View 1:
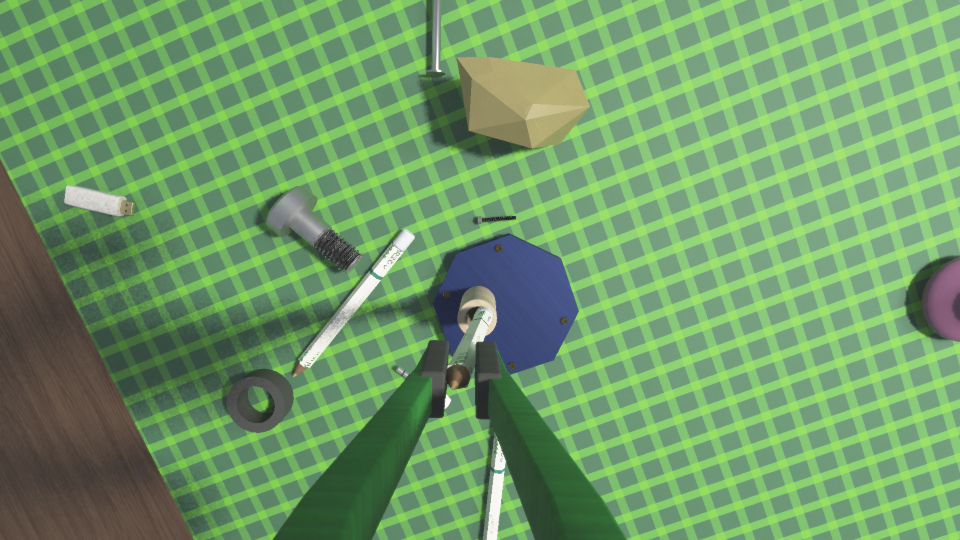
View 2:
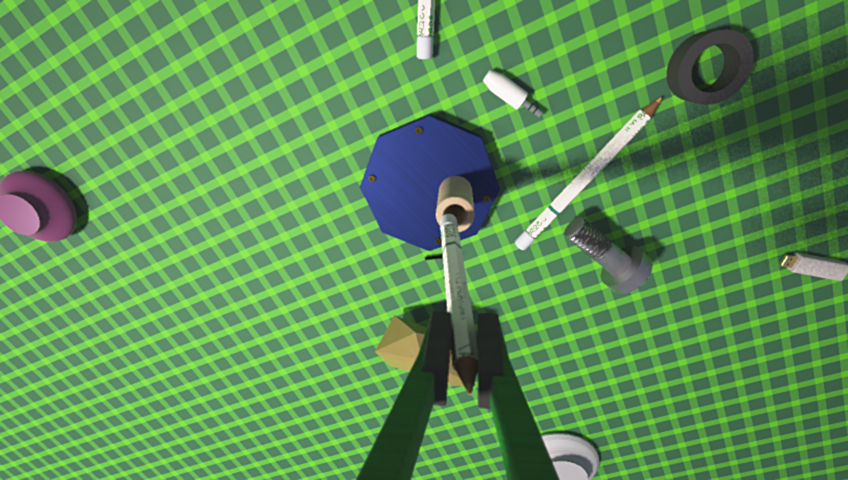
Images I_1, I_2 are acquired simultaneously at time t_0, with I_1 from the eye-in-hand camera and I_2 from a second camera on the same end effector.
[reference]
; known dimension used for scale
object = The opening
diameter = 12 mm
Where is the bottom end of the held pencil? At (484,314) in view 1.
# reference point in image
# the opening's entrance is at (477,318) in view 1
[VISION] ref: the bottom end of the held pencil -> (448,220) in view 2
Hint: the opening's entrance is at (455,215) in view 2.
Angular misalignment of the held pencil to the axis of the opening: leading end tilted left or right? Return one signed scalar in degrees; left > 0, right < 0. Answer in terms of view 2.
+4
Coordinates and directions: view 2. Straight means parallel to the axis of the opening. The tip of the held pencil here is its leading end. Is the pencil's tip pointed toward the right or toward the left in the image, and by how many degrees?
Toward the left, 4°
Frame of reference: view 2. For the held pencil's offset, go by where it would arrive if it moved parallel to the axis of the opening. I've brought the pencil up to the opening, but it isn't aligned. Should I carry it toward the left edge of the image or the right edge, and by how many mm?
The right edge, 3.4 mm
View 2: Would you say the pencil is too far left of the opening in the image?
Yes
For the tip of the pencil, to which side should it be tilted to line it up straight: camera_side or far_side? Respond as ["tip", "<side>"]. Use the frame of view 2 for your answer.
["tip", "far_side"]
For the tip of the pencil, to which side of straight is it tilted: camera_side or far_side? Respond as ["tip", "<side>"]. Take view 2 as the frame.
["tip", "camera_side"]
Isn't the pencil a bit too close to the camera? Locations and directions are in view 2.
No
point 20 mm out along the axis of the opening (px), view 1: (476,329)
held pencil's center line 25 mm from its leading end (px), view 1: (480,324)
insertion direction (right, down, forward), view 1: [0.03, -0.14, 0.99]
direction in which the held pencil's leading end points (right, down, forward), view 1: [0.10, -0.09, 0.99]
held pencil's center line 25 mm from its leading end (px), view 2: (451,243)
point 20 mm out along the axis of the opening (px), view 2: (454,230)
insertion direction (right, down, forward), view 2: [0.07, -0.42, 0.91]
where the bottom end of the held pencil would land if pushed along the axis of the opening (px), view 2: (448,219)
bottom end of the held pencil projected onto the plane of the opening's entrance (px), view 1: (484,314)
